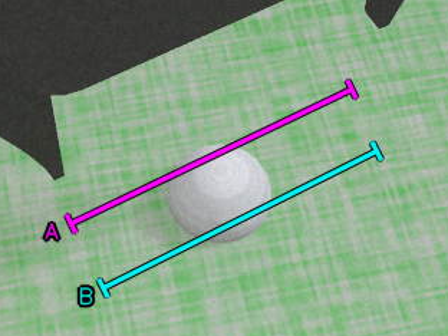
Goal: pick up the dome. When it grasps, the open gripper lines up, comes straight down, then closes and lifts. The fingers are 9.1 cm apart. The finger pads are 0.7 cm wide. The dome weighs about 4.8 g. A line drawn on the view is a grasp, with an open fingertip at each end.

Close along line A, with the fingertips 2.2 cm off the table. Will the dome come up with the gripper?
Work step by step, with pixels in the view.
Open fingertips: [71, 223] and [351, 89]
Way in: clear.
Between the pads: nothing. They close 0.6 cm short of it.
Answer: No.
